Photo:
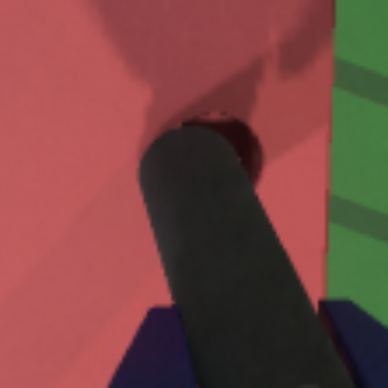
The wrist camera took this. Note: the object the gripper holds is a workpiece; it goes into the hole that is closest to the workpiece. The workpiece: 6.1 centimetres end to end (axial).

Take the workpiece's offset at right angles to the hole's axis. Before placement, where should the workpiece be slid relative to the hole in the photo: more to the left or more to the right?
It should be slid more to the right.
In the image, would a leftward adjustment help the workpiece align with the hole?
No
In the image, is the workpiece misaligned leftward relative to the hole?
Yes
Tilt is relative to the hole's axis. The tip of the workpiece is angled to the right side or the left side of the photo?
It is angled to the left side.
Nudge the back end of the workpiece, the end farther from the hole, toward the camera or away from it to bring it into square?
Toward the camera
